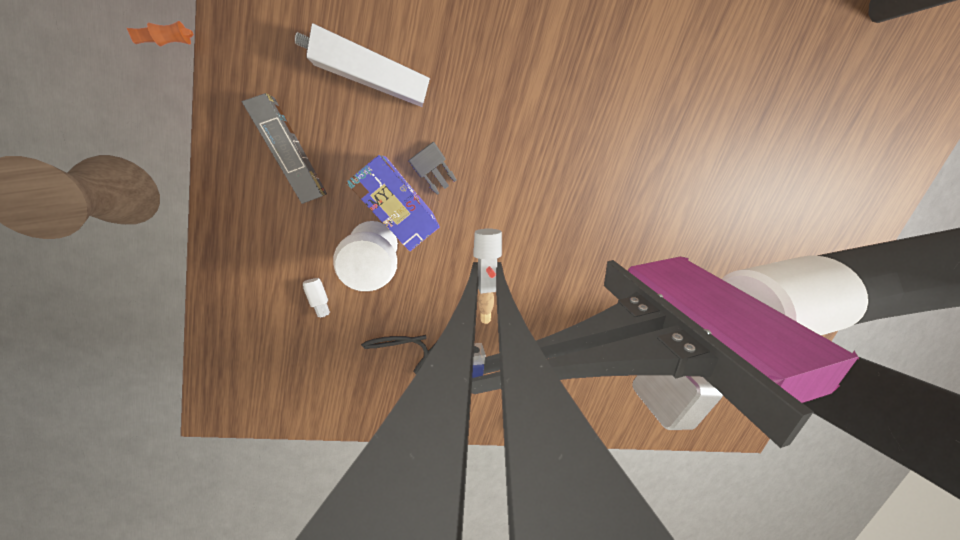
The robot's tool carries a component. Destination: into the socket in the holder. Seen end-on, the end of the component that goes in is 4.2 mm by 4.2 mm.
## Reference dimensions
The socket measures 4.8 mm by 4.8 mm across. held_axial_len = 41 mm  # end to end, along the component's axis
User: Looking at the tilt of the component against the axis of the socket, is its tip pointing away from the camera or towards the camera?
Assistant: towards
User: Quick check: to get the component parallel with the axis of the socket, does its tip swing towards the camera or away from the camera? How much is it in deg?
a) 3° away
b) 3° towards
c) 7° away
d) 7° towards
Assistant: a
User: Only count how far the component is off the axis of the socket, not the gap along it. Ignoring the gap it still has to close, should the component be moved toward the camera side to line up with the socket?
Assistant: No
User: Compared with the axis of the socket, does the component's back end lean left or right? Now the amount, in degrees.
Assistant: left, 4°
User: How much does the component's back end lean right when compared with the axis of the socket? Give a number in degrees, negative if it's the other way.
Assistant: -4
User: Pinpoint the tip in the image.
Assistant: (485,321)
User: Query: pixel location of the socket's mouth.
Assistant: (474,349)
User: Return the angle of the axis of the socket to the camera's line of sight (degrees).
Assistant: 48°
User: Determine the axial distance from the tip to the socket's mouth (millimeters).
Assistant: 20.1 mm
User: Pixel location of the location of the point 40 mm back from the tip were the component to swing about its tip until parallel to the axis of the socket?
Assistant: (494,237)
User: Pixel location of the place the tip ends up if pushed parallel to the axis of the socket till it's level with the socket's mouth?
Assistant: (481,355)
